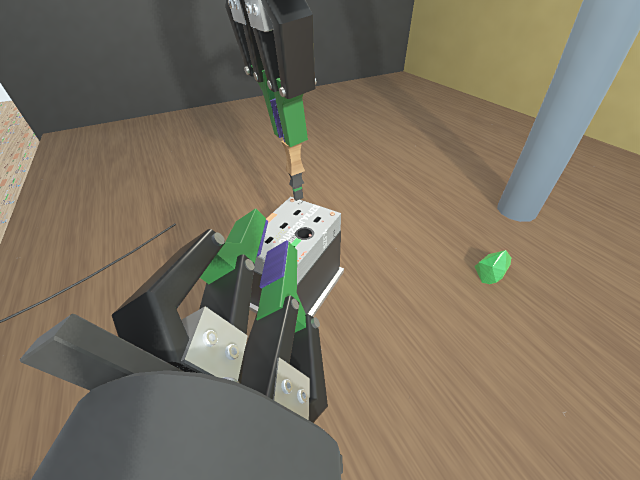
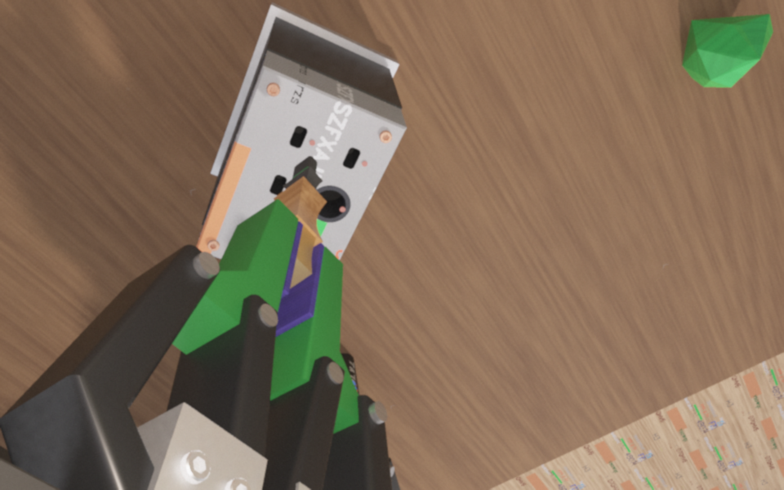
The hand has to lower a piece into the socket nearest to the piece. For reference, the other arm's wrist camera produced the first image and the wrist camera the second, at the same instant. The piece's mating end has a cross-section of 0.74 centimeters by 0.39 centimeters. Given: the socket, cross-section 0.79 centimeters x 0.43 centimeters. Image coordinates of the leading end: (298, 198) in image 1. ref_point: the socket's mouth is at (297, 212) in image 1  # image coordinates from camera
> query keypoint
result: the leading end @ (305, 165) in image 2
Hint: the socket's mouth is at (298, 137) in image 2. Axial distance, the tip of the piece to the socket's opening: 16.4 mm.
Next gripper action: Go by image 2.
Tilt the piece's back end 2.7 degrees right, pivoting on its leading end. Roll it 28.1 degrees counterclockwise, as seen from its back end. Shift the piece 3 mm left and 3 mm towards the camera. Then guide it straight in.

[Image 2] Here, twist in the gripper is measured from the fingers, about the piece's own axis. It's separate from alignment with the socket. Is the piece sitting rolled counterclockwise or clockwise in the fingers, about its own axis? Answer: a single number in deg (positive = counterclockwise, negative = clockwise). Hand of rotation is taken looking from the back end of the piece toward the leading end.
0.1
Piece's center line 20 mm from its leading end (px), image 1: (295, 176)
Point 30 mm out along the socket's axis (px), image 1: (294, 181)
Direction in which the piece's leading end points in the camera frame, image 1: [0.06, 0.75, 0.66]
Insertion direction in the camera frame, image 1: [0.02, 0.74, 0.68]
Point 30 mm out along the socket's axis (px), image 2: (295, 175)
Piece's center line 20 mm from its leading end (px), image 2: (301, 192)
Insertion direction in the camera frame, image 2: [-0.10, -0.53, 0.84]
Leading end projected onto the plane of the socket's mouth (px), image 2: (306, 145)
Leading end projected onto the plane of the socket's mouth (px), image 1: (299, 214)
